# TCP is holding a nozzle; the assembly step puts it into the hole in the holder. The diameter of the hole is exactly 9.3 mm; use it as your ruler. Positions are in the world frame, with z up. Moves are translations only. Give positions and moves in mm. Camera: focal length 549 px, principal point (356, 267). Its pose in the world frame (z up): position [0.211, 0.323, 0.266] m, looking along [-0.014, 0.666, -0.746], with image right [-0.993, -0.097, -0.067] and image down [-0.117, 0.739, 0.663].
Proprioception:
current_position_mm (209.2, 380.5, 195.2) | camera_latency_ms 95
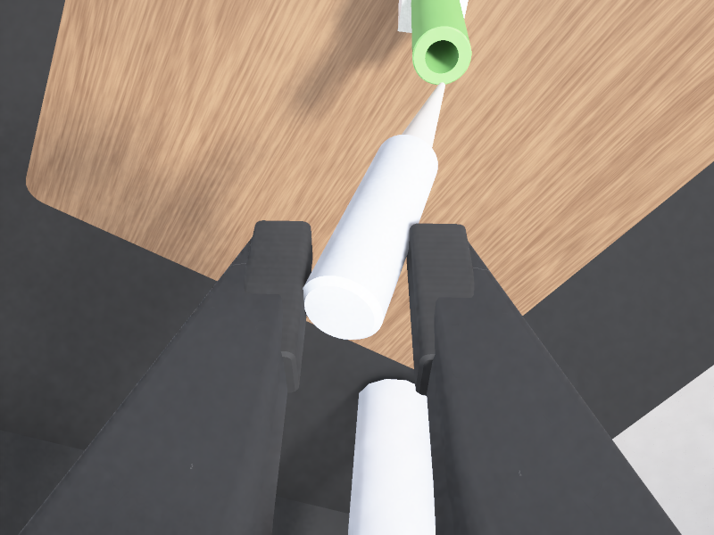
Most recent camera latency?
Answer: 95 ms
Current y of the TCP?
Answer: 380.5 mm
